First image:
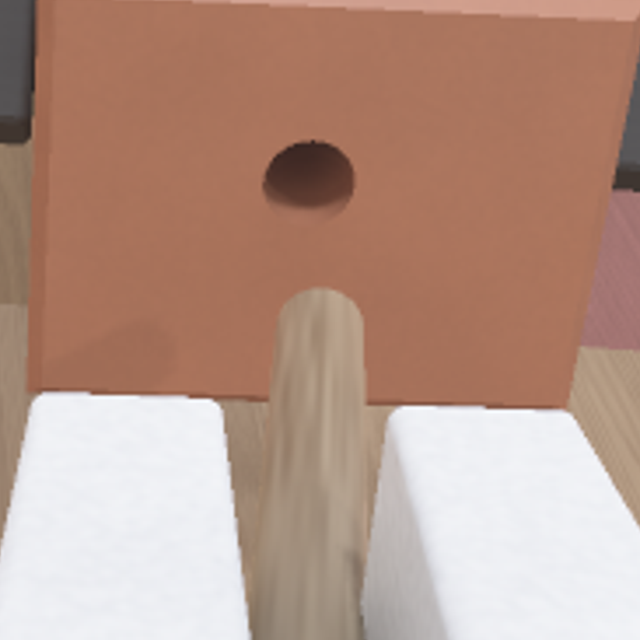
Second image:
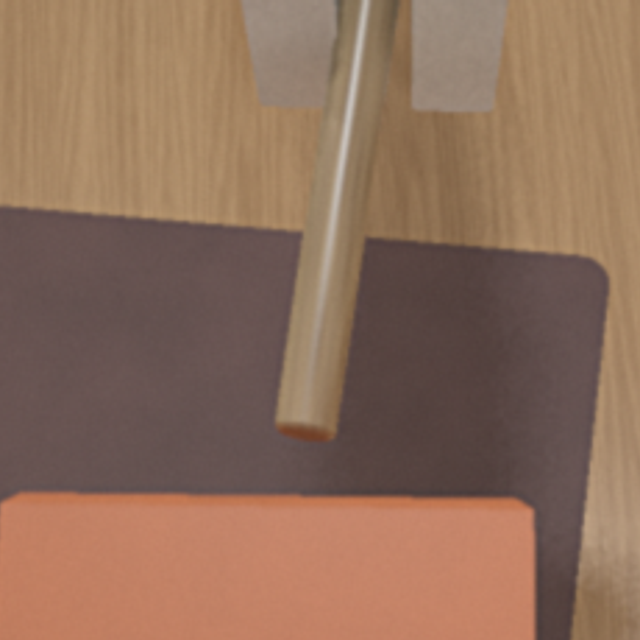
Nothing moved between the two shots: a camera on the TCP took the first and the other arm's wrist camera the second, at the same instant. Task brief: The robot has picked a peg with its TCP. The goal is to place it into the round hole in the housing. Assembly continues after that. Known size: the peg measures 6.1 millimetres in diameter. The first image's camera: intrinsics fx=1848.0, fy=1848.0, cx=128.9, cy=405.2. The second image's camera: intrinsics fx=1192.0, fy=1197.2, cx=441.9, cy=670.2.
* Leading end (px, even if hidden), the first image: [319, 326]
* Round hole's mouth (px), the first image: [309, 183]
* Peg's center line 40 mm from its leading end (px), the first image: [306, 625]
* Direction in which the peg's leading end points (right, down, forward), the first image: [0.11, -0.42, 0.90]
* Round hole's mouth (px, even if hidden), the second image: [298, 538]
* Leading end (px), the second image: [304, 434]
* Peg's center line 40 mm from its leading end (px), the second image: [361, 51]
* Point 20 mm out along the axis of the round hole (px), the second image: [302, 336]
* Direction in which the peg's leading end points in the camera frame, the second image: [-0.14, 0.99, -0.05]
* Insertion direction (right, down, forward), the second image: [0.00, 0.99, -0.15]
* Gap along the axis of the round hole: 12.1 mm
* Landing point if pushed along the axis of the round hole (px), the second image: [302, 552]
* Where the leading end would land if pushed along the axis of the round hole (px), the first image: [302, 251]
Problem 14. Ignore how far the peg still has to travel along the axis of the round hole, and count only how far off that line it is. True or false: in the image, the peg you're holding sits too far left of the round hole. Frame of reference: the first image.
True
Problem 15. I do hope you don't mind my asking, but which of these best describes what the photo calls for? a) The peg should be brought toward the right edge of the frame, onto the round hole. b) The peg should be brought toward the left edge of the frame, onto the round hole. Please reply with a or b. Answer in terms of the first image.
a
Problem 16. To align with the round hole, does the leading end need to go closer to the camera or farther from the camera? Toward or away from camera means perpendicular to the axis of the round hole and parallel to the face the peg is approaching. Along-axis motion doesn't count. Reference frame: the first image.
Closer
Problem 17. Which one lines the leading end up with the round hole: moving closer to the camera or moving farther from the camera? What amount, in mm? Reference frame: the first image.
Closer, 5.3 mm
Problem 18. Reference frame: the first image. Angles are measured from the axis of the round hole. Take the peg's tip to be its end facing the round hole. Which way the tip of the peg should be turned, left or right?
It should be turned to the left.
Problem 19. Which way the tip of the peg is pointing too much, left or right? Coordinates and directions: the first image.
It points too much to the right.
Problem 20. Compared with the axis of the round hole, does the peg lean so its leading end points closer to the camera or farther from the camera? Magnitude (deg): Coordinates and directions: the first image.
Farther, 8°
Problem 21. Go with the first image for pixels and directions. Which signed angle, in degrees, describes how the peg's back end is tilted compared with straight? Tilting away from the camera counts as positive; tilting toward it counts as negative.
-8°
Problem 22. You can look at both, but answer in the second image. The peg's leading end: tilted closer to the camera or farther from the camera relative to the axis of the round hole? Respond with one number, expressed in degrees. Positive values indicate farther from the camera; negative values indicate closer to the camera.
6
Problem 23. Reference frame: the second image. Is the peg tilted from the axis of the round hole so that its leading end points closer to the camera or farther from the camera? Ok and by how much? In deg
Farther, 6°
